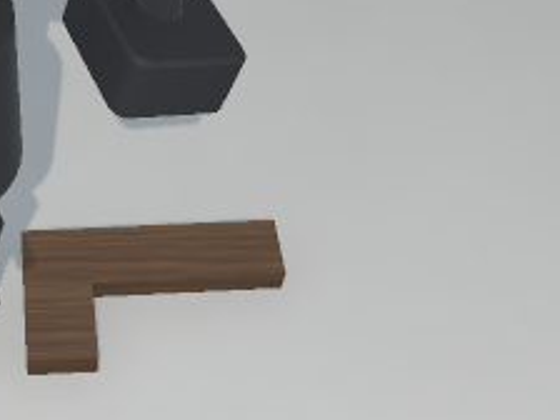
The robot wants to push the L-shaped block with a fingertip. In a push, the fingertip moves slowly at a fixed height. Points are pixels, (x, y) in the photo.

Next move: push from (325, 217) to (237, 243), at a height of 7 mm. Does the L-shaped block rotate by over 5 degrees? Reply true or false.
false
